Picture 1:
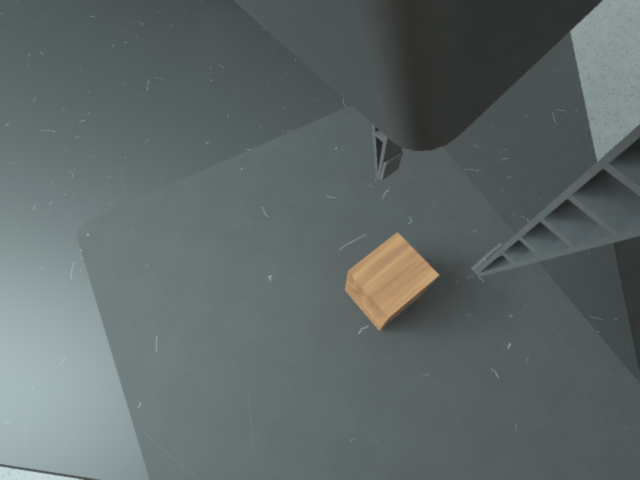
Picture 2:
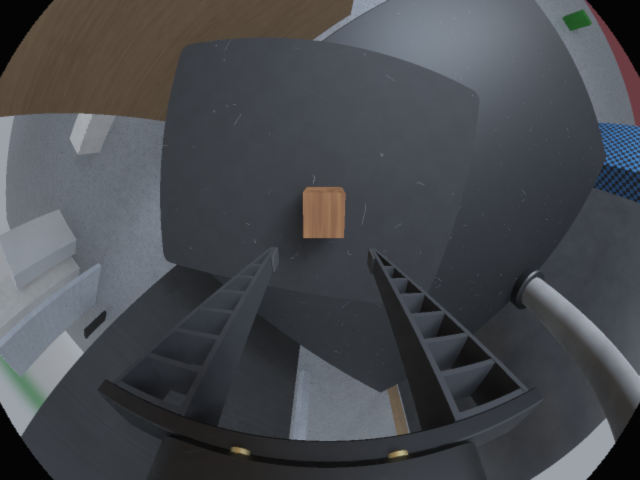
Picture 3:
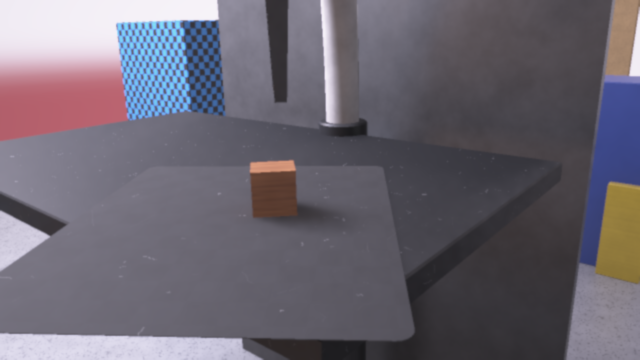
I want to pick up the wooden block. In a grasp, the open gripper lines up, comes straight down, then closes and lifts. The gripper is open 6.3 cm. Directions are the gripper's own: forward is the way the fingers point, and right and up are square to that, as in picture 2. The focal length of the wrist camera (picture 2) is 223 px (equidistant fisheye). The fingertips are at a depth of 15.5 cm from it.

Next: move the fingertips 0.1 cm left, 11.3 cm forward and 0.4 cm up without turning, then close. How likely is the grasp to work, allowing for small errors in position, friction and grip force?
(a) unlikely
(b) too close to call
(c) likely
c

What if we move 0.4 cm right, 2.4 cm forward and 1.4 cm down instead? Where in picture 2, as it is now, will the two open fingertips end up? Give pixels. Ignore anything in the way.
(289, 258) and (366, 259)

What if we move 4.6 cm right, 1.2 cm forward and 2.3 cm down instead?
(341, 276) and (415, 275)

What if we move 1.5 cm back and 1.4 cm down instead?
(275, 283) and (369, 284)

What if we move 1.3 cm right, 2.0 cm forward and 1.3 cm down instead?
(299, 259) and (376, 260)

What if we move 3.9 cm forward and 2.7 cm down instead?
(288, 264) and (357, 265)

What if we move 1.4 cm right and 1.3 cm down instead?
(299, 271) and (384, 272)

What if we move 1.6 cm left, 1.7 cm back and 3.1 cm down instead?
(255, 303) and (344, 306)

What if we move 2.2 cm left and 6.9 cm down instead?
(260, 326) and (333, 329)
